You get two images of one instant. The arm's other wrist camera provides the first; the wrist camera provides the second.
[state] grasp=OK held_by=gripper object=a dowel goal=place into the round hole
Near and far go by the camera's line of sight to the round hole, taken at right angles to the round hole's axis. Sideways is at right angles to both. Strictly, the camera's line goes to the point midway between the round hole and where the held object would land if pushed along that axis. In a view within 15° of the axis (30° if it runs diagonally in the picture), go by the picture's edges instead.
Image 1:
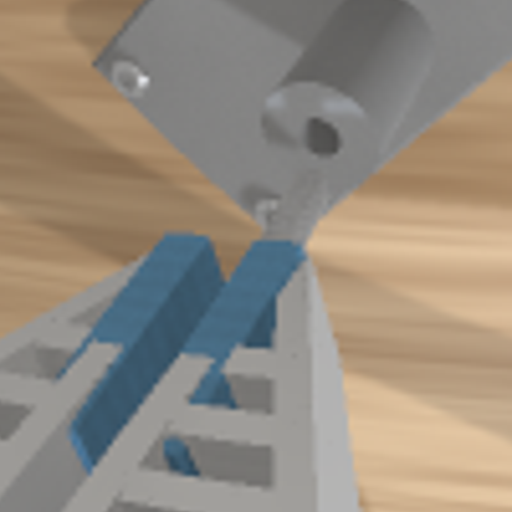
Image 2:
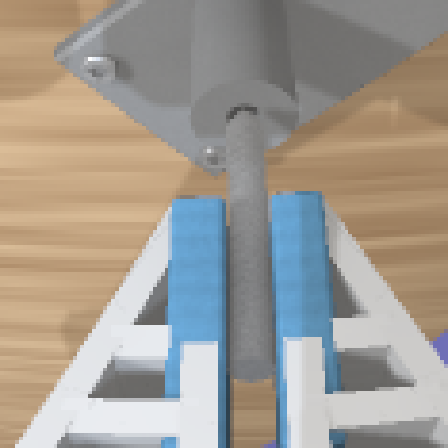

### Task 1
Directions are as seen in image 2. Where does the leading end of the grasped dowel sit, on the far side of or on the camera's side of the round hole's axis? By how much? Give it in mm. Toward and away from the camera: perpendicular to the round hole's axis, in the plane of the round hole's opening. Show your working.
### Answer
Image 2: tip at x=244, y=113, round hole at x=244, y=118
Image 1: tip at x=319, y=172, round hole at x=319, y=137
Let g be the gap along the axis, d the offset away from image 2's camera, and s the offset to the right in image 2
s ≈ 0.0 mm
In image 2 it looks -0.7 mm out along the axis: 0.71 g + 0.7 d = -0.7
In image 1 it looks 3.2 mm out along the axis: 0.66 g - 0.58 d + 0.48 s = 3.2
Solving: g = 2.1 mm, d = -3.1 mm
Final answer: Camera's side, 3.1 mm
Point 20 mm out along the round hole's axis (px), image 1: x=249, y=252
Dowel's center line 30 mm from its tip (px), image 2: x=250, y=306
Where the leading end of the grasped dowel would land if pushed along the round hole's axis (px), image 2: x=243, y=101
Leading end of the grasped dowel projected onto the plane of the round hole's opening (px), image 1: x=325, y=161
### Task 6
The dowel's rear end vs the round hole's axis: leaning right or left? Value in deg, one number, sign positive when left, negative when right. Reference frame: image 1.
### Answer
-2
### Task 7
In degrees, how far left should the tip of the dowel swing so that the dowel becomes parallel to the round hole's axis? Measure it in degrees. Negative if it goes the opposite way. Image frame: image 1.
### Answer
-2
